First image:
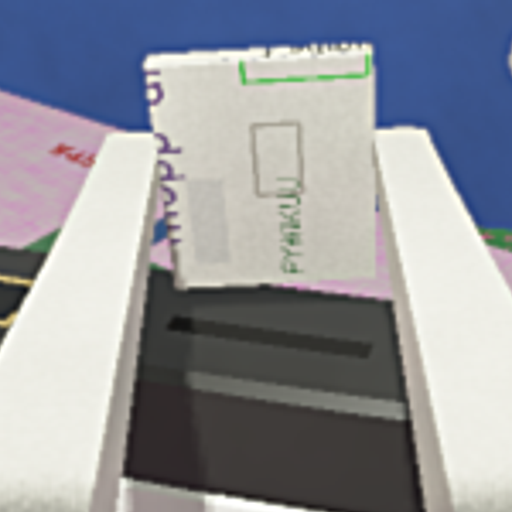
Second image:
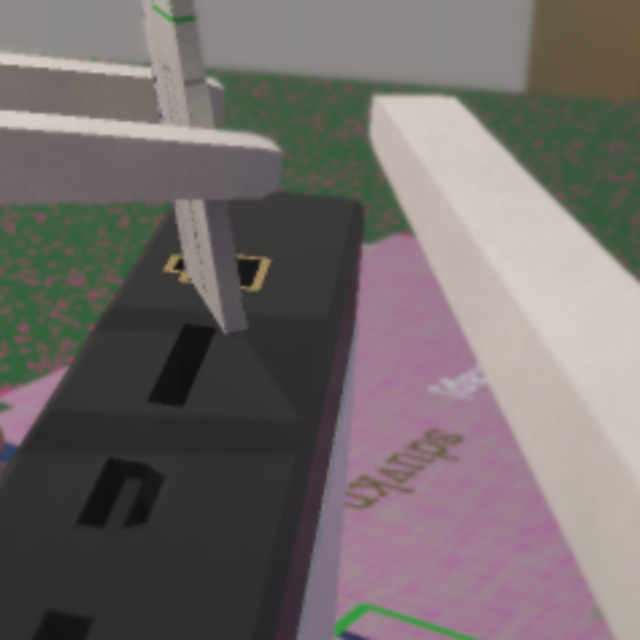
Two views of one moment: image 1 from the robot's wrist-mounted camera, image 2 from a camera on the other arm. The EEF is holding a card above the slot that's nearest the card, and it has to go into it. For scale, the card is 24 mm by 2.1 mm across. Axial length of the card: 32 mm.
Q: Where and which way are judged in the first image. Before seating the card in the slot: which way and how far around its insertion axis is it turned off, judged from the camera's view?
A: counterclockwise 16°
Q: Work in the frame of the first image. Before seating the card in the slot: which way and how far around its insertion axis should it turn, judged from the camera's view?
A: clockwise 16°
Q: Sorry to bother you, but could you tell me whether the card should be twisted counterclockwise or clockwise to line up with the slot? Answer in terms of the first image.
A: Clockwise
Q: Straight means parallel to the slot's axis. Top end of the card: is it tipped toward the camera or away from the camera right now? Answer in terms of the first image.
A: toward
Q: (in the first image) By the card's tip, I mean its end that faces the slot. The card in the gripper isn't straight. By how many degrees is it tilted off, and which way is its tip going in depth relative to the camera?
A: 13°, tip away from the camera
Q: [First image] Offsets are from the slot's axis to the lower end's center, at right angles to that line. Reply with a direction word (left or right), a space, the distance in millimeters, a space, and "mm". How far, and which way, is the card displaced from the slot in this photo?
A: right 1 mm
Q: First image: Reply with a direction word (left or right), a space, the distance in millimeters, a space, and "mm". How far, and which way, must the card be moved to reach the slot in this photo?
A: left 1 mm
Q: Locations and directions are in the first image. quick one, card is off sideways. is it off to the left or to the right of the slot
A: to the right
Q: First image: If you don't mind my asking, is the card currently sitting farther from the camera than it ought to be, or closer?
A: farther
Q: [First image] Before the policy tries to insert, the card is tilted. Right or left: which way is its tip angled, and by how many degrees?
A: Right, 3 degrees
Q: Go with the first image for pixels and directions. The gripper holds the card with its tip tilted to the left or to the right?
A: The tip is tilted to the right.
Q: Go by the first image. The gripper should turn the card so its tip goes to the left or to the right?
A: So the tip goes to the left.
